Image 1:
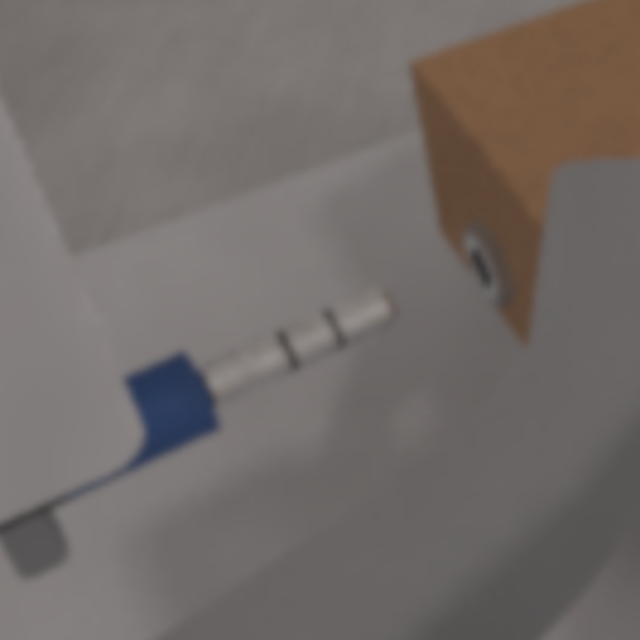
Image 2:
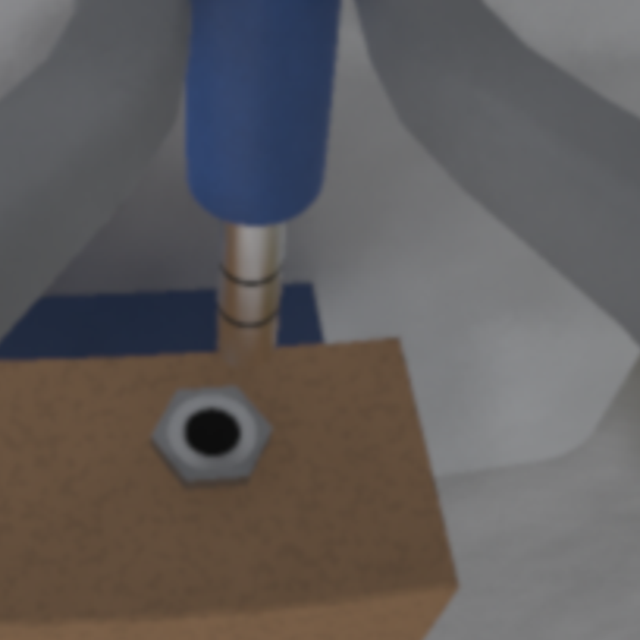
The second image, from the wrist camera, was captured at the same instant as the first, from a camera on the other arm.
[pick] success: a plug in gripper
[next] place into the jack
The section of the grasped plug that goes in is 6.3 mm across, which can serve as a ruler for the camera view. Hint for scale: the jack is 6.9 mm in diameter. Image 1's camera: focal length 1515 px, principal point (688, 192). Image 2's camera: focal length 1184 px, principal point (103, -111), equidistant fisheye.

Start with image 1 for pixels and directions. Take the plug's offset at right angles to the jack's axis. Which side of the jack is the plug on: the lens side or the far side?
the far side
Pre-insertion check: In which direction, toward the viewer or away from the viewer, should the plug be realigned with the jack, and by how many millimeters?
Toward the viewer, 3.8 mm
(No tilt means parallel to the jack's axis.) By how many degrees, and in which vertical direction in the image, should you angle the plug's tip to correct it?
2° down
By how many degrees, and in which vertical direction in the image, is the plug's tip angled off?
2° up
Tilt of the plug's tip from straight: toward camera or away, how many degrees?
Away, 3°
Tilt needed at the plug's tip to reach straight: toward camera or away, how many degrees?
Toward, 3°
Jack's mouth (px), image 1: (481, 268)
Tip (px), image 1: (390, 304)
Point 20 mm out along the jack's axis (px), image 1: (359, 318)
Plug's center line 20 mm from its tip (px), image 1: (266, 360)
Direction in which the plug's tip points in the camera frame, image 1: [0.82, -0.38, 0.42]
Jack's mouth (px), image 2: (212, 432)
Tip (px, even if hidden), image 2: (245, 348)
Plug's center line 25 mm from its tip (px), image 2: (253, 207)
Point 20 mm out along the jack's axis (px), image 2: (225, 341)
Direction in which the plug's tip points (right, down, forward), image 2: [0.06, 0.81, 0.58]
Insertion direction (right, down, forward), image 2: [0.00, 0.82, 0.57]
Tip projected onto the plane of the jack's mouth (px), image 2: (234, 412)
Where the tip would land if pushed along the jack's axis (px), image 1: (475, 268)
